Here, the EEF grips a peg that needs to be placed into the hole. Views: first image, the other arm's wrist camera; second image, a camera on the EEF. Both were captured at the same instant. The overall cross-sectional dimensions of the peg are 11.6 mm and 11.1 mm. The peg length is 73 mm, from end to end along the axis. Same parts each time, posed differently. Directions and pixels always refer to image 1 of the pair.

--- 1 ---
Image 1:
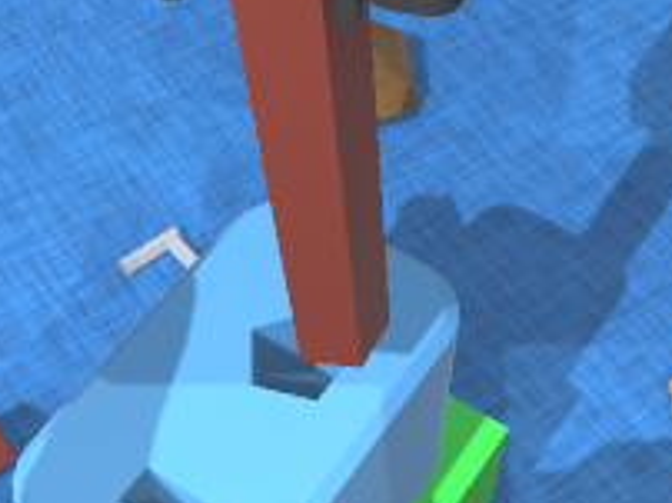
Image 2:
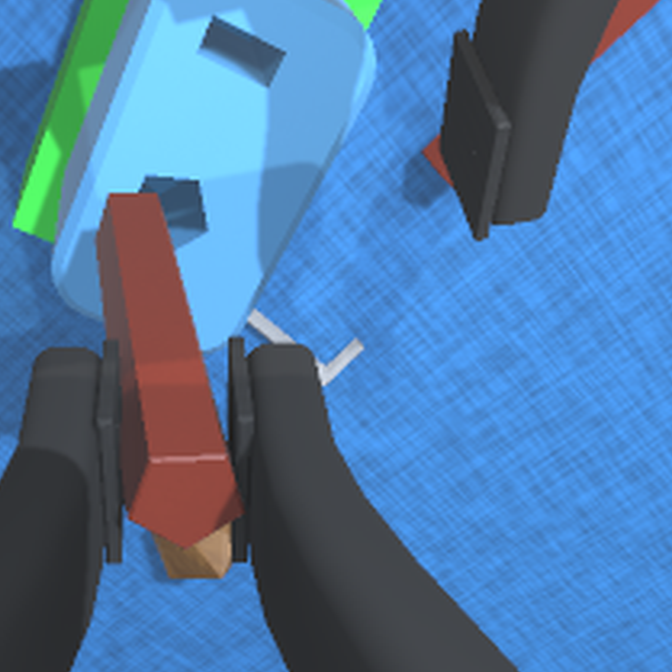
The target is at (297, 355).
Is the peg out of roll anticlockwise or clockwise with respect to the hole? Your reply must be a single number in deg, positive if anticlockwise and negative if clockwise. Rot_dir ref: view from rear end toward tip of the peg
5.7

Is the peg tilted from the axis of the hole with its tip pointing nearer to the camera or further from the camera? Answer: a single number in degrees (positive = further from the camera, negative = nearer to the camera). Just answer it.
0.2

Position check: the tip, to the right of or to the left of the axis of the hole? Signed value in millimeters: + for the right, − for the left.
5
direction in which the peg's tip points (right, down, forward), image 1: [0.04, 0.47, 0.88]

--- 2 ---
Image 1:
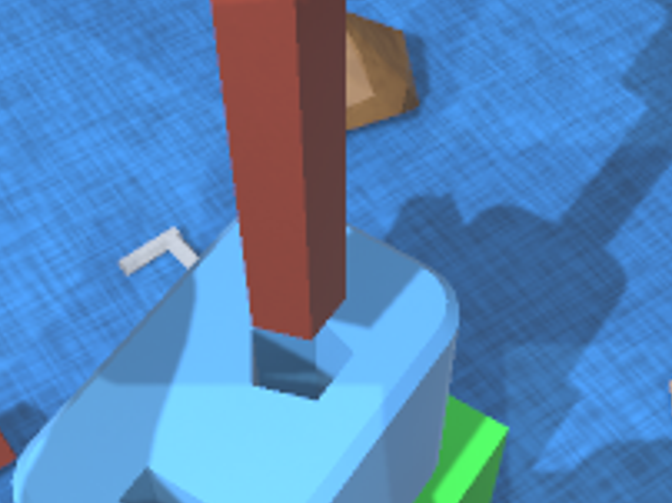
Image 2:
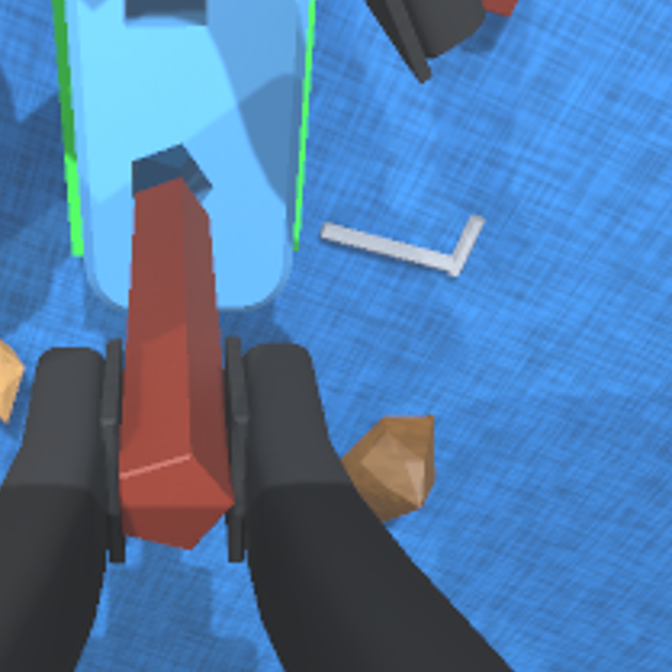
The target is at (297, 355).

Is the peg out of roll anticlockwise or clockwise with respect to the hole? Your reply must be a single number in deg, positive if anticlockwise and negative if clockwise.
0.0

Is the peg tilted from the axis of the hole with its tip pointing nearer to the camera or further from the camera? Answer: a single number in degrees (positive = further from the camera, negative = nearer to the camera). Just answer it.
0.0

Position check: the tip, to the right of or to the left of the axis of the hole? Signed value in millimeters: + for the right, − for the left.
0
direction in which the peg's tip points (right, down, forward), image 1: [-0.03, 0.48, 0.88]

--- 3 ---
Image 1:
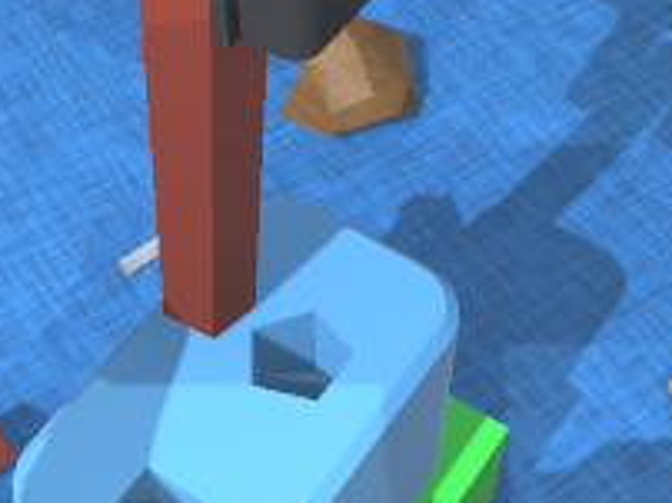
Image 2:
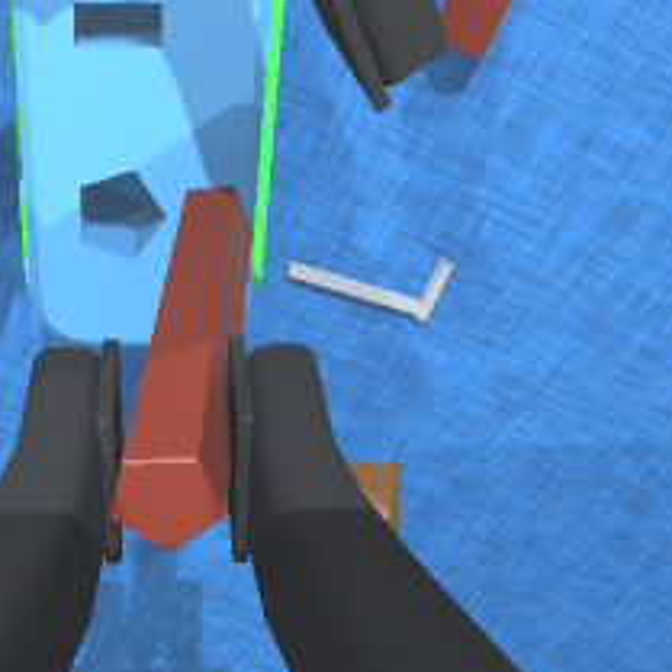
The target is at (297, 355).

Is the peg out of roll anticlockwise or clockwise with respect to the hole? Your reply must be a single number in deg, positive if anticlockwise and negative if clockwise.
-11.2

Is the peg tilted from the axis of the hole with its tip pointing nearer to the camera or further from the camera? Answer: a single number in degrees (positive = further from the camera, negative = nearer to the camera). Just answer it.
2.8

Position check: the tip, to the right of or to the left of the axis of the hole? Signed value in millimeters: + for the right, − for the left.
-10
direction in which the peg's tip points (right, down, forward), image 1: [-0.13, 0.45, 0.89]

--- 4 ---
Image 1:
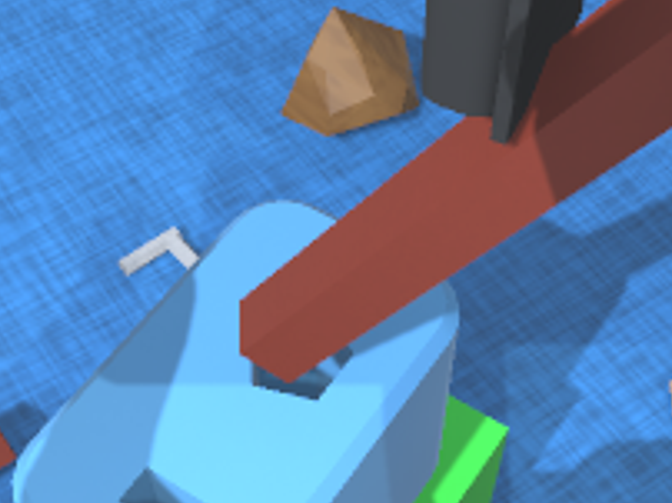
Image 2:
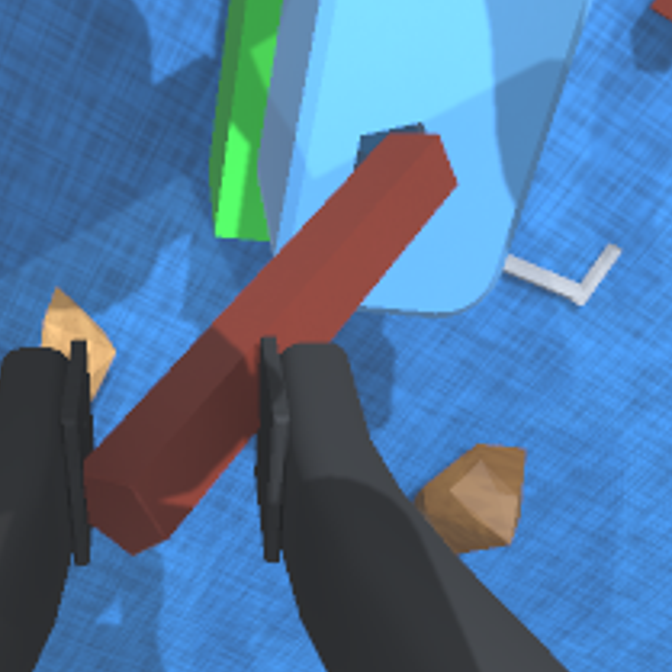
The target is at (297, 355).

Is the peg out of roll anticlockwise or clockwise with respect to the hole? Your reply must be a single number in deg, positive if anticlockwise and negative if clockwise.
1.3

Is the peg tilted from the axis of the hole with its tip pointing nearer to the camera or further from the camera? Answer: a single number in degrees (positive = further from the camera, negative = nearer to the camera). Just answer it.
9.6

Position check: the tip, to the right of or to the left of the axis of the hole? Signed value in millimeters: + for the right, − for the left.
-3
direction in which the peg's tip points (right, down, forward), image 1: [-0.59, 0.32, 0.74]

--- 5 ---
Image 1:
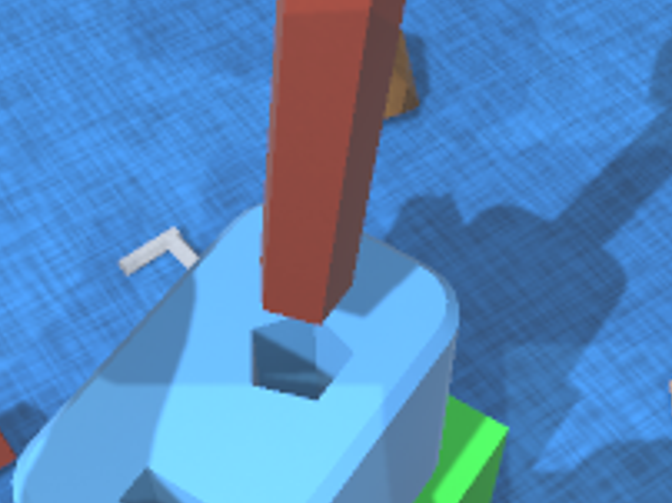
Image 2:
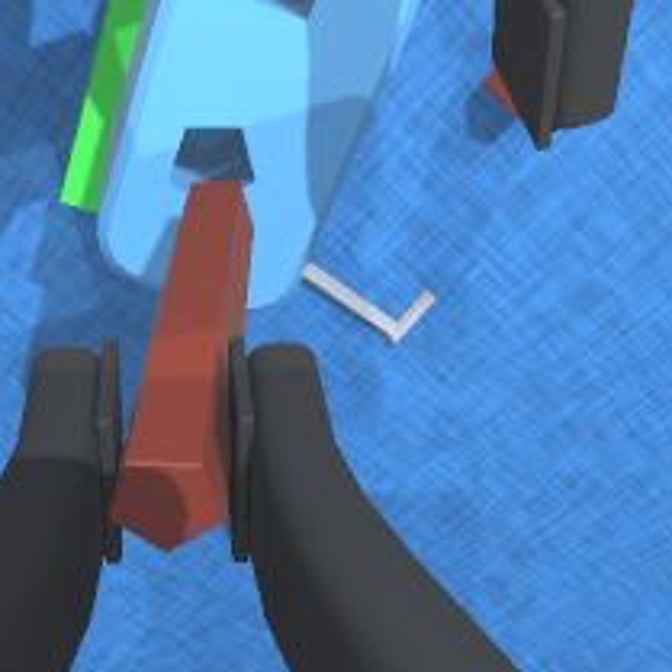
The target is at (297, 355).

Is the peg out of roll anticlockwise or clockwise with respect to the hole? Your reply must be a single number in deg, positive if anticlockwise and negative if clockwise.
1.8

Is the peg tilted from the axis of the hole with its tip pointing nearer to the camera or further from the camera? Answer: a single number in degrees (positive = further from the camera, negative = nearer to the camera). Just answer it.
1.8

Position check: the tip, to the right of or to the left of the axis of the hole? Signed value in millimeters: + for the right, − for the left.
1
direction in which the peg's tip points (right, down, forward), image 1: [-0.13, 0.46, 0.88]
